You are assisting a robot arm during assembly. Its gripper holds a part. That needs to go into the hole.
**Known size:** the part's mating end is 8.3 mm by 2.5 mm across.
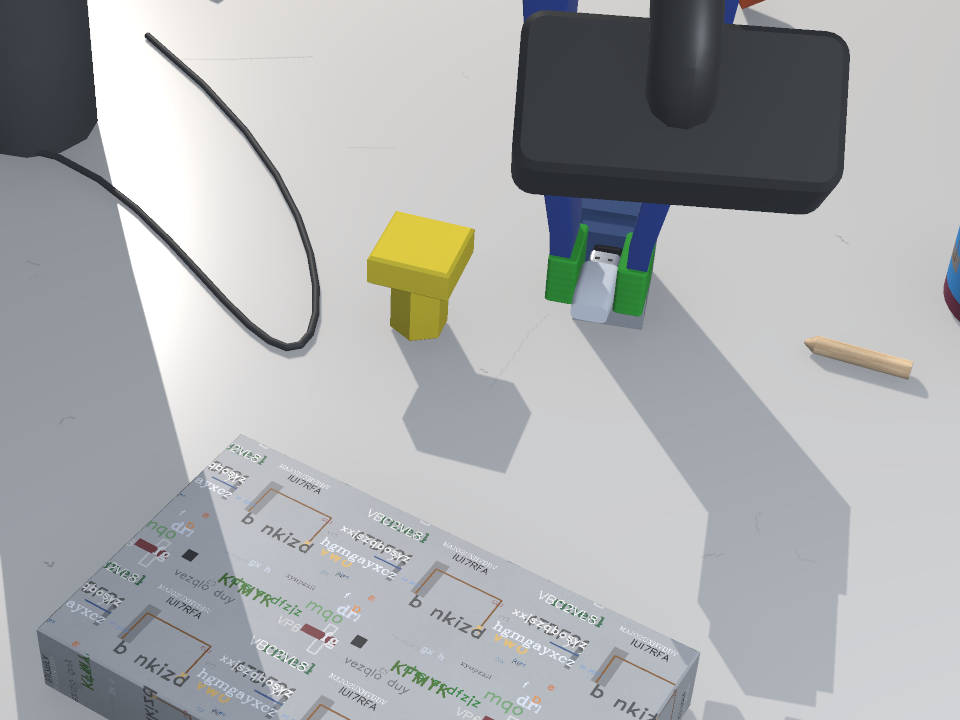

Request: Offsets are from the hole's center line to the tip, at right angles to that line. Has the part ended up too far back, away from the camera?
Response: No
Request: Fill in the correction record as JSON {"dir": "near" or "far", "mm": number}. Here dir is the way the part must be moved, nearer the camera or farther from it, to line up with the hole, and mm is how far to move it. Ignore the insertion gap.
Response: {"dir": "far", "mm": 5.6}
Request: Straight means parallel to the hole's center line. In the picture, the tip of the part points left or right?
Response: right
